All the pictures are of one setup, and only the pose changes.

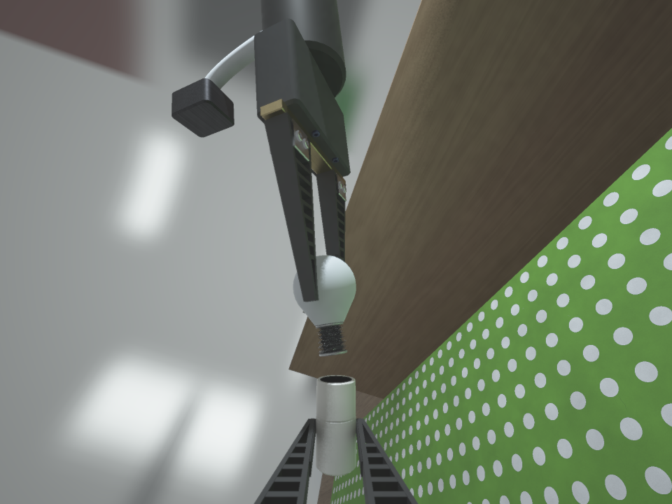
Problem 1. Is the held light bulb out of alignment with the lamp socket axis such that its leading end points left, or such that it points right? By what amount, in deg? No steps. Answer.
right, 8 deg
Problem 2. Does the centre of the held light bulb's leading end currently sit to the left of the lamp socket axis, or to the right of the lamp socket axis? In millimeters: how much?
left, 1.4 mm
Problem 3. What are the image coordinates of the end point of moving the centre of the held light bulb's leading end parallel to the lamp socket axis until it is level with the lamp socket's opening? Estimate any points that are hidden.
(333, 380)

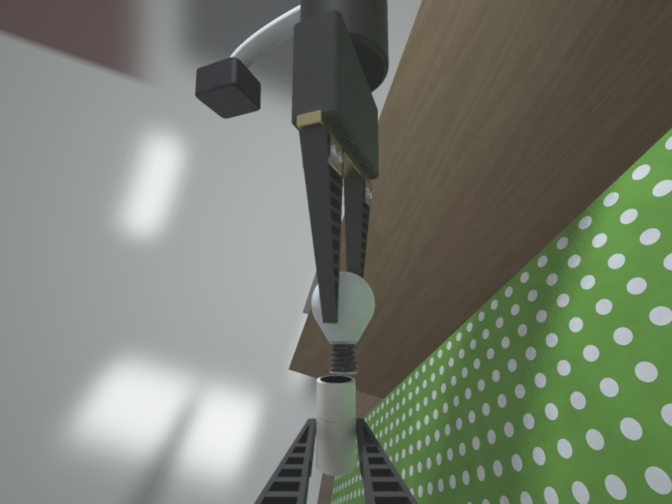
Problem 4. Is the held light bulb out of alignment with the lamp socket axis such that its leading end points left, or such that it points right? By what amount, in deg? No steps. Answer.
0 deg
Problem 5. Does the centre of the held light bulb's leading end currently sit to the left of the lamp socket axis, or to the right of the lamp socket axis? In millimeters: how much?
right, 4.4 mm
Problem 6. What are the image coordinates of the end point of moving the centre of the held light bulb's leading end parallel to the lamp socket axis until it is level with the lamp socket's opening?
(343, 380)

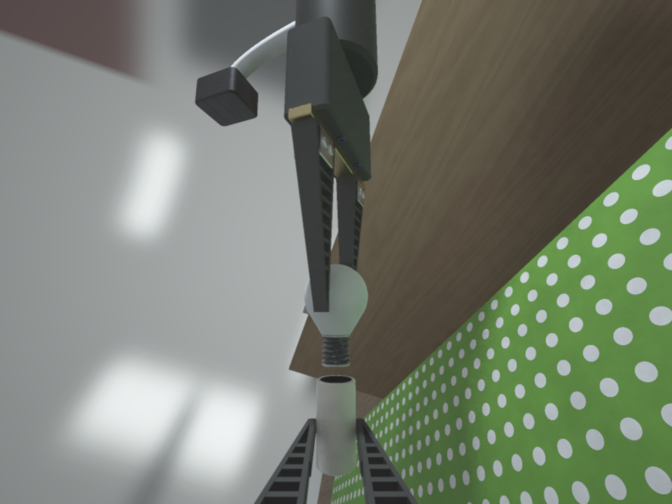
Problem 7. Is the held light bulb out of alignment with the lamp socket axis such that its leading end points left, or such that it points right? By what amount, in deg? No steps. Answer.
0 deg
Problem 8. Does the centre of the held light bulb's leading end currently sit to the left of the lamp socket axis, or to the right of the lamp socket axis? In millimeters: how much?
0.0 mm
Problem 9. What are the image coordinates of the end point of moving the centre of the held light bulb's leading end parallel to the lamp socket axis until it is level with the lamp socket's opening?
(336, 379)

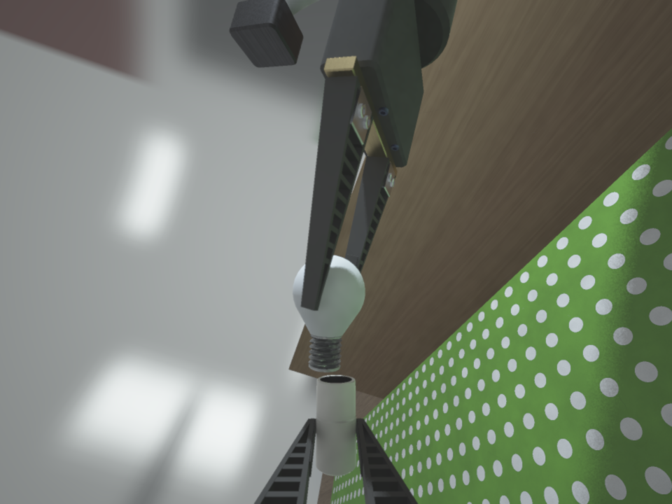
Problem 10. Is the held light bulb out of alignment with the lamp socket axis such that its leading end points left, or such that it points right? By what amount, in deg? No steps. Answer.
left, 3 deg
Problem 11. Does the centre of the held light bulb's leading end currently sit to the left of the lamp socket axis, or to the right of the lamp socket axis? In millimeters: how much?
left, 6.3 mm
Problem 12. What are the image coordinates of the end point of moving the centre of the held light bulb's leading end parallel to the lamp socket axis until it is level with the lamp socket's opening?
(324, 387)

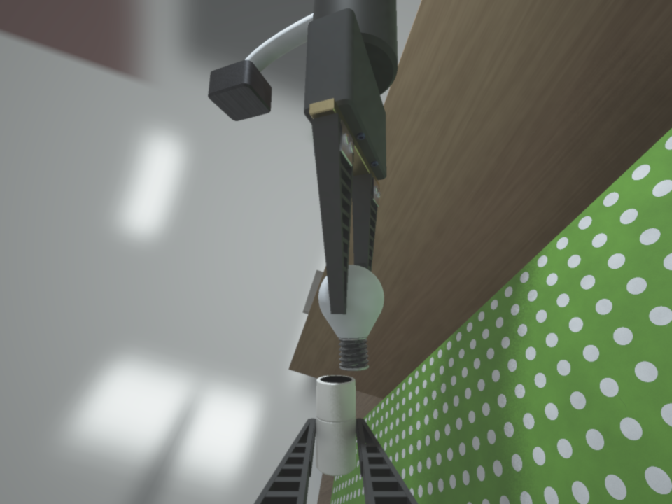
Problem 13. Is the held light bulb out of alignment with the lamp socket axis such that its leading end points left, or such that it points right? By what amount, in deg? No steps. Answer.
right, 2 deg
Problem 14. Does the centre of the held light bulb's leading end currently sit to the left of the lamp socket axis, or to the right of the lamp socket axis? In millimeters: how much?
right, 10.4 mm
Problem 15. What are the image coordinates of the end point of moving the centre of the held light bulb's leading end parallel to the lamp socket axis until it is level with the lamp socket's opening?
(354, 380)

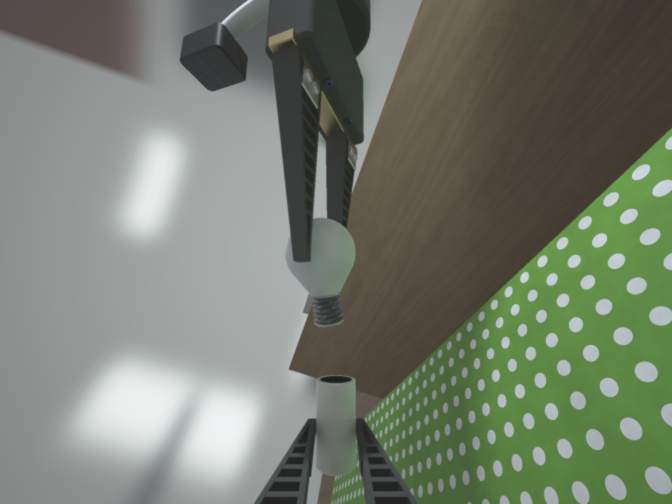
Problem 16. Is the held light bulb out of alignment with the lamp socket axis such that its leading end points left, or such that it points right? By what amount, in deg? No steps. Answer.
right, 7 deg
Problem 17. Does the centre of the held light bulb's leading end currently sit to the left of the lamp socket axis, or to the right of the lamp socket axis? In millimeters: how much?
left, 3.7 mm
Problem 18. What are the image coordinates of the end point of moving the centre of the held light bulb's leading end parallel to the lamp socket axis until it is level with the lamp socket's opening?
(329, 383)

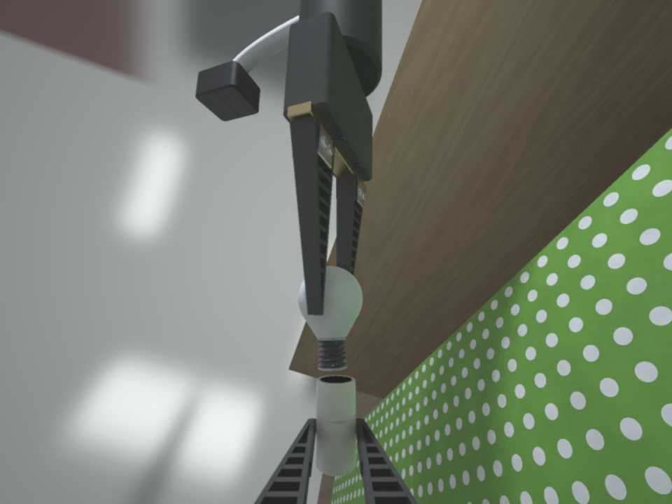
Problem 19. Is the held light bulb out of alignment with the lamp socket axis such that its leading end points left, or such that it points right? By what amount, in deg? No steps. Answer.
right, 2 deg
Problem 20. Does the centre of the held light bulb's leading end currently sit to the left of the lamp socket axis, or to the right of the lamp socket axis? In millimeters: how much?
left, 1.8 mm
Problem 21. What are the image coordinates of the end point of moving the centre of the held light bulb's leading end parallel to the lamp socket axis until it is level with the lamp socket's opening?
(332, 380)

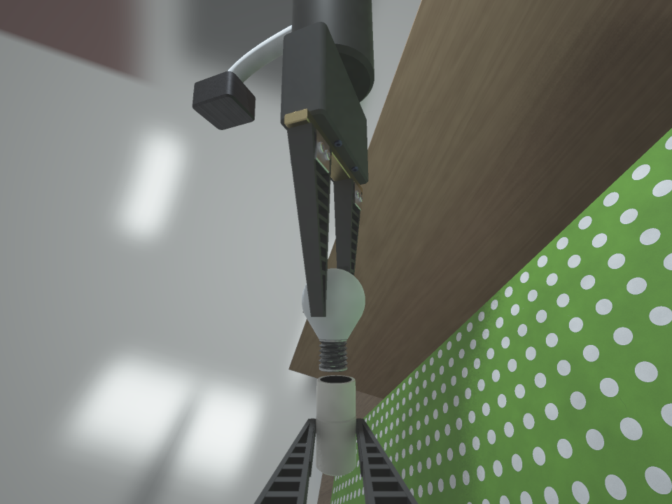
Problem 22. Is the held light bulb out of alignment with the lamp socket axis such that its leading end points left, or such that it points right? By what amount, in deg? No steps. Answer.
0 deg
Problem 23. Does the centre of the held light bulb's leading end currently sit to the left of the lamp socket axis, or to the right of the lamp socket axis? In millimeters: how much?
left, 1.5 mm
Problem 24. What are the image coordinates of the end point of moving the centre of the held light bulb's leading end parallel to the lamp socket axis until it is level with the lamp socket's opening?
(333, 379)
